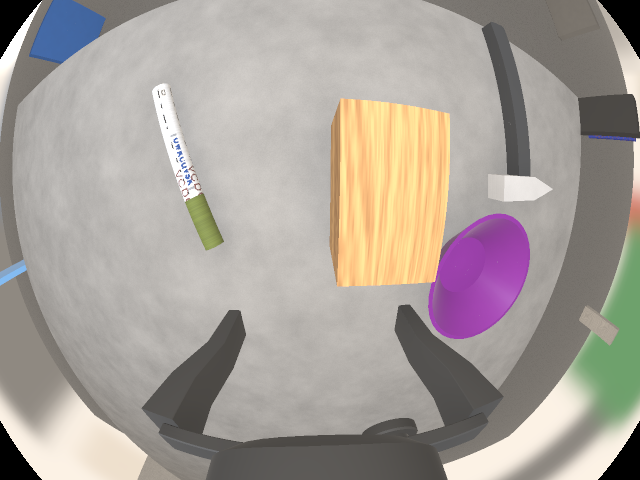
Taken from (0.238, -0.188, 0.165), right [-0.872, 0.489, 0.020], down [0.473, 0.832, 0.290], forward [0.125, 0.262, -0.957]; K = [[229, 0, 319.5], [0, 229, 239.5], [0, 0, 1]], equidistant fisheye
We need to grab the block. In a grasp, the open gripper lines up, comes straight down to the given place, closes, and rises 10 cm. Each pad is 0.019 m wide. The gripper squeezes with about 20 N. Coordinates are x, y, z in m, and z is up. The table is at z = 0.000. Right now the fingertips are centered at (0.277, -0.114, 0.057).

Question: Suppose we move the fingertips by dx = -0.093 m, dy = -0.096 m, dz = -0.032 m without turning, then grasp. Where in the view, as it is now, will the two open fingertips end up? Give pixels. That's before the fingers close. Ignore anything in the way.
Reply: (298, 104) and (439, 113)

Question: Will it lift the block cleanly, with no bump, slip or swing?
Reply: No.

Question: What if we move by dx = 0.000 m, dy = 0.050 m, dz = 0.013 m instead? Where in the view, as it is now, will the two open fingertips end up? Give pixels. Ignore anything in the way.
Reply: (286, 385) and (422, 373)

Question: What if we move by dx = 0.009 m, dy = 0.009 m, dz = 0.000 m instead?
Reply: (241, 337) and (388, 333)

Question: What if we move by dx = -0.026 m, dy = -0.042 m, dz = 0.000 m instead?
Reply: (234, 245) and (412, 240)

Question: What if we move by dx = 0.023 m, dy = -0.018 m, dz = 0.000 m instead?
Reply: (200, 313) and (350, 314)

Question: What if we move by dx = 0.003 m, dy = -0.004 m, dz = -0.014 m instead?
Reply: (241, 307) and (382, 303)
